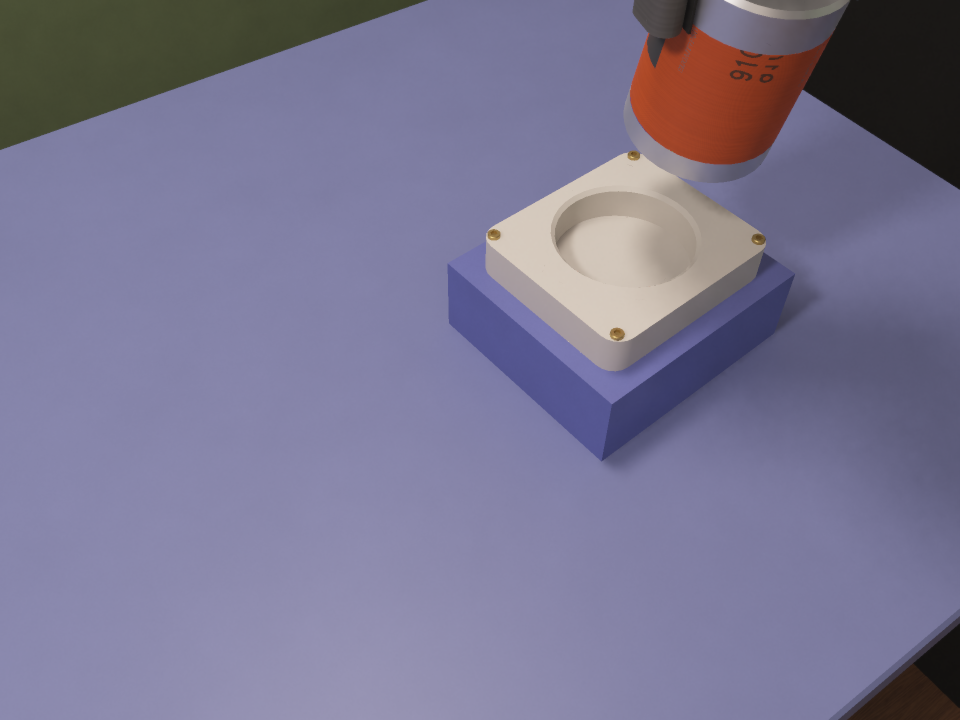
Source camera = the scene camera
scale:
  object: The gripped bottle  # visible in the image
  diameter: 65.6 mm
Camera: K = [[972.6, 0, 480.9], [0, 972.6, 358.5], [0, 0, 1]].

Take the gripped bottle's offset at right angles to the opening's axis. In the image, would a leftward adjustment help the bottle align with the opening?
Yes
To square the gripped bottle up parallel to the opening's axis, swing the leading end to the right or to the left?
Right
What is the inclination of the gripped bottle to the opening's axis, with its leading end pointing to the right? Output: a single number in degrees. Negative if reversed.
-8
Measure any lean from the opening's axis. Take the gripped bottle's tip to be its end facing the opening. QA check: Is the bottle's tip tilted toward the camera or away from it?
The tip is tilted 8° away from the camera.
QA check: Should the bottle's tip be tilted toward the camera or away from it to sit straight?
The tip should be tilted 8° toward the camera.
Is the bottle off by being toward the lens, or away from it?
Away from the lens, 18.8 mm.
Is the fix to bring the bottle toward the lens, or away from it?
Toward the lens, 18.8 mm.
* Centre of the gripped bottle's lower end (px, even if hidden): (695, 128)
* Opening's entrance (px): (625, 233)
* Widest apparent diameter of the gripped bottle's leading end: 141 px
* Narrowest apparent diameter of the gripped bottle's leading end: 99 px
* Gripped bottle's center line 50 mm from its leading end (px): (734, 38)
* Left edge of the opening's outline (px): (556, 222)
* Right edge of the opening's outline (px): (696, 245)
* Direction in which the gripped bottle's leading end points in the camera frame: [-0.12, 0.50, 0.86]
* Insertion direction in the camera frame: [-0.01, 0.65, 0.76]
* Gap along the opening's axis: 50.5 mm
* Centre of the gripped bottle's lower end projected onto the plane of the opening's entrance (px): (676, 215)
